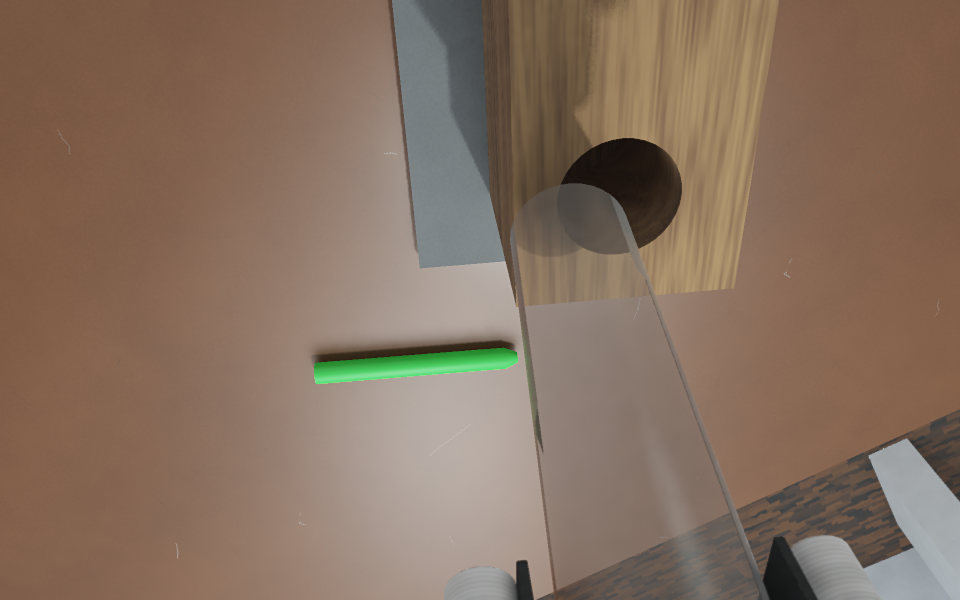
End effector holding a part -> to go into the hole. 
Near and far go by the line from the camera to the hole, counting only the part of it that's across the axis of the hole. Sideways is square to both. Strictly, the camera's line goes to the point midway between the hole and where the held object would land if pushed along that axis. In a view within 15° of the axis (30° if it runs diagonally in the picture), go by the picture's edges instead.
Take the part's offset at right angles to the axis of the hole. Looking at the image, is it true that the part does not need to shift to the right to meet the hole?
No
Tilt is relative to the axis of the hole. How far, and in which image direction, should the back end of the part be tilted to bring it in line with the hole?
5° to the right
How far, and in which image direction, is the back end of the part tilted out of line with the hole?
5° to the left
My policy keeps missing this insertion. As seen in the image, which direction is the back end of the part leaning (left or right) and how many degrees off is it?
Left, 5 degrees
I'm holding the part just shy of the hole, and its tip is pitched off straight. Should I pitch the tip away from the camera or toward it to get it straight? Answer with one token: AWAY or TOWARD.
AWAY
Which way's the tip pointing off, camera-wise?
Toward the camera.
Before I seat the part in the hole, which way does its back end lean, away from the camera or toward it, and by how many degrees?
Away from the camera, by 3 degrees.
